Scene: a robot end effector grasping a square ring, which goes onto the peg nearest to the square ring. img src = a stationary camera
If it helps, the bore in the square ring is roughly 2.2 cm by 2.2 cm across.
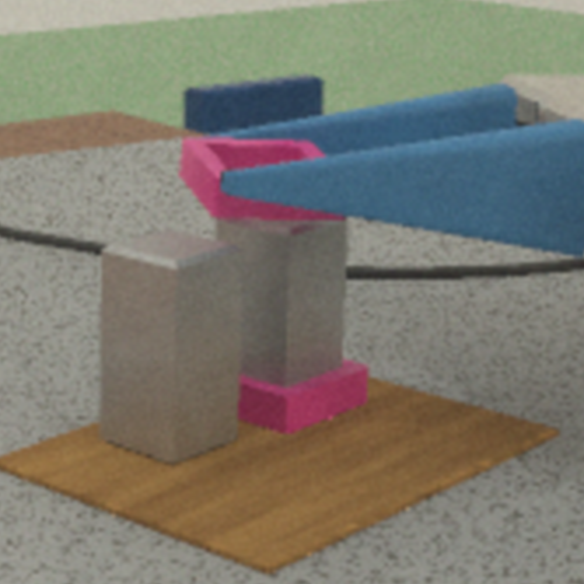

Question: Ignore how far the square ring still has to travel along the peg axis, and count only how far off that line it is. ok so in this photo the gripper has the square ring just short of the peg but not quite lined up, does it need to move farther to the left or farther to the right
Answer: farther to the right
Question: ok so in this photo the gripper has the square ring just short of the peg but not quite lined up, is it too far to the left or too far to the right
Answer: too far to the left
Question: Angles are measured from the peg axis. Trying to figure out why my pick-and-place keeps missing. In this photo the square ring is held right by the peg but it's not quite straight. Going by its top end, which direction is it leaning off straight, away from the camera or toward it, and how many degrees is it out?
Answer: Toward the camera, 4.4°
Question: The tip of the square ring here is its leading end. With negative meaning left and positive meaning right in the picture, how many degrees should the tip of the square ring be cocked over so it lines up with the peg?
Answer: 5.6°
